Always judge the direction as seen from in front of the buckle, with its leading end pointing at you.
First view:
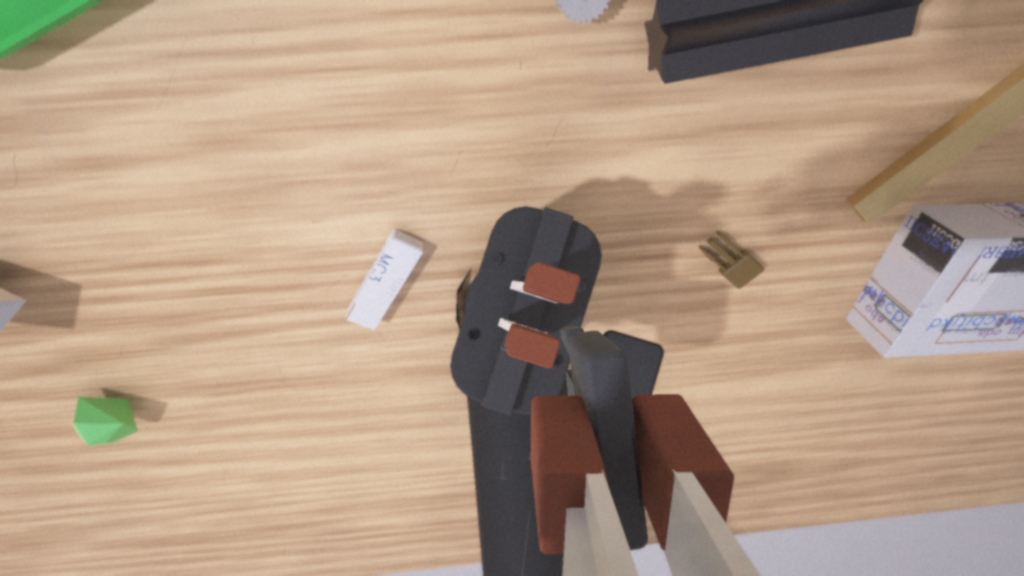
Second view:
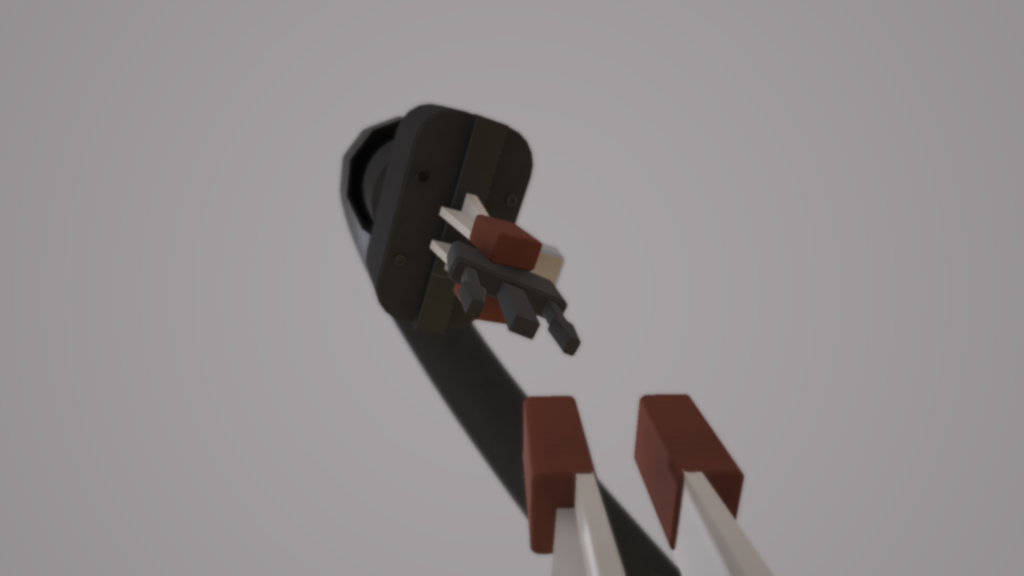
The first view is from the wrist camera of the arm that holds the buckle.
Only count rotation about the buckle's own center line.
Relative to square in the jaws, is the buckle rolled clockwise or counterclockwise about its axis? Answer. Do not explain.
Clockwise

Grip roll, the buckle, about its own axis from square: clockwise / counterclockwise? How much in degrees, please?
7° clockwise
